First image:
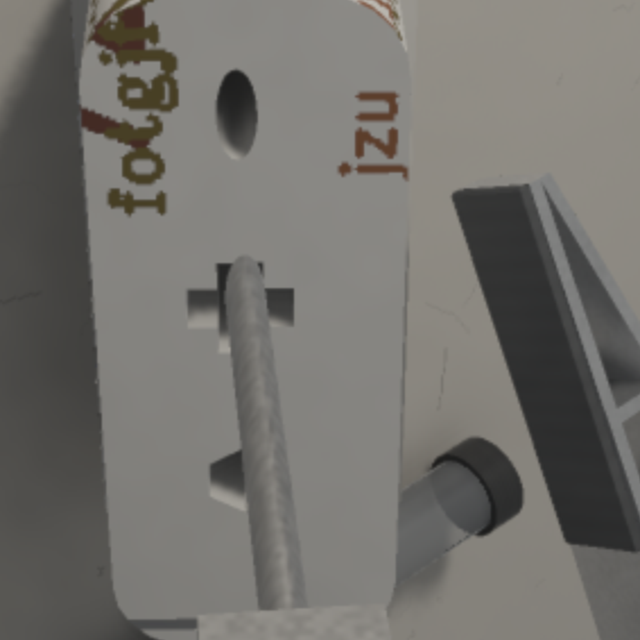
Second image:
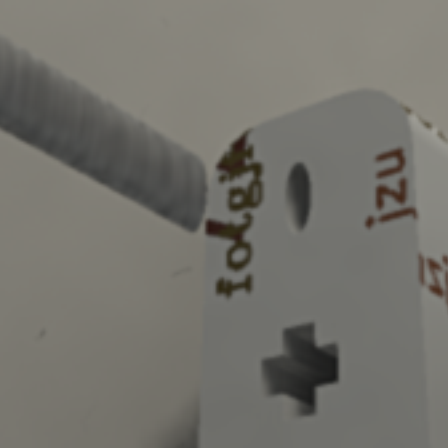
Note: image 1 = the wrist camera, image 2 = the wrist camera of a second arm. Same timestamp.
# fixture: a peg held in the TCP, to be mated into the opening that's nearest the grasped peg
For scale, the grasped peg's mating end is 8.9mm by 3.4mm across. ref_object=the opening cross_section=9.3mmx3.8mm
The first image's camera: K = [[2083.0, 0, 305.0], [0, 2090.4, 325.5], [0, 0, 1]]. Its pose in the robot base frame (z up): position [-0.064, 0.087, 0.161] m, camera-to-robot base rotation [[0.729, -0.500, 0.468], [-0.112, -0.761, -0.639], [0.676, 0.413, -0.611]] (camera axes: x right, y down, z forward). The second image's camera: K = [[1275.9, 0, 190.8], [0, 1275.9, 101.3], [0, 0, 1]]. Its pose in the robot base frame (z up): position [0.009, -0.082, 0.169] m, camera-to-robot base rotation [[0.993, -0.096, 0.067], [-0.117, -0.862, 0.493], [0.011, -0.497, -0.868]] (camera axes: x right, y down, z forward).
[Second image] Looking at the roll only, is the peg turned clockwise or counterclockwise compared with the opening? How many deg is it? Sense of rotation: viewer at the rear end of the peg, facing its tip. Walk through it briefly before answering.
Across its tip, its midline runs from (195, 232) to (196, 157)
Matched to the opening, that would run from (195, 232) to (196, 157)
So it's rolled about 0°
Answer: 0°

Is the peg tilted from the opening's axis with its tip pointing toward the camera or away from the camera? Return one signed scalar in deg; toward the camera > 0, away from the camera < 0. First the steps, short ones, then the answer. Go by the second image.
If it were straight, the peg would be seen about 47° from end-on
It's seen about 43° from end-on
Its rear end leans 47 - 43 = 4° toward the camera, so its tip points away from the camera
Answer: -4

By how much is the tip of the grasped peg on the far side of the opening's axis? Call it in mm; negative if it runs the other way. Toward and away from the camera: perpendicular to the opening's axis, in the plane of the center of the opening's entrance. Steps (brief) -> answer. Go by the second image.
The second image: tip at (196, 194), opening at (297, 197)
The first image: tip at (245, 296), opening at (236, 115)
Let g be the gap along the axis, d the offset away from the second image's camera, and s the offset downward in the second image
s ≈ 5.4 mm
In the second image it looks 9.4 mm out along the axis: 0.68 g + 0.73 d - 0.02 s = 9.4
In the first image it looks 15.4 mm out along the axis: 0.47 g - 0.53 d + 0.7 s = 15.4
Solving: g = 19.2 mm, d = -4.9 mm
Answer: -4.9

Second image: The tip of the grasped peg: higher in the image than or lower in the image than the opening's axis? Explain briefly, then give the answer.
Tip at (196, 194), opening at (297, 197)
Gap along the axis ≈ 19.1 mm
Pushed straight in, it lands at (302, 252)
Its miss has a component of 46.0 px down in the image
Scale that way ≈ 8.54 px/mm
Offset = 46.0 / 8.54 = 5.4 mm
Answer: lower
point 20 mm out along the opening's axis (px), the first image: (237, 229)
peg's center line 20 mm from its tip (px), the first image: (262, 442)
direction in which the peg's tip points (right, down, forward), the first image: [-0.09, -0.58, 0.81]
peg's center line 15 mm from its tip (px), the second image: (104, 141)
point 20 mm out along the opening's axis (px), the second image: (189, 132)
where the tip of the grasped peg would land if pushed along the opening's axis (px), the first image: (243, 183)

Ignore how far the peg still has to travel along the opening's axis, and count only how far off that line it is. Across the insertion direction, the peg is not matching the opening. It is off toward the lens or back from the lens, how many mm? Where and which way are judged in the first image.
Back from the lens, 7.2 mm.
